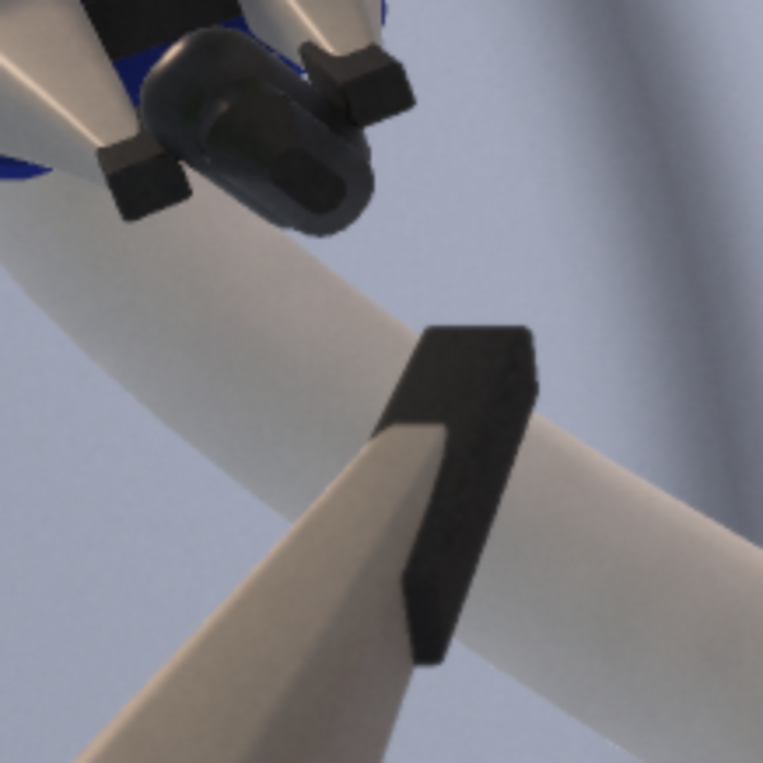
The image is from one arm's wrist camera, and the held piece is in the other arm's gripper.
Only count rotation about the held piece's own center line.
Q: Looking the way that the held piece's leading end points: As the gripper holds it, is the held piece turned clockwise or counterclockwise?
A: clockwise
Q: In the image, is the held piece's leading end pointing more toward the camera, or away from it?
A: toward
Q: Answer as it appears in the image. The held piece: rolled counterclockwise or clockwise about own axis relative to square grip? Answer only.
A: counterclockwise
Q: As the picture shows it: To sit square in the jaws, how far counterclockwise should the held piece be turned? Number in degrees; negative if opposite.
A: -28
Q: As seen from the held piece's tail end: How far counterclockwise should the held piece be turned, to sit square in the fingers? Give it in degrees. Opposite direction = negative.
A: +28
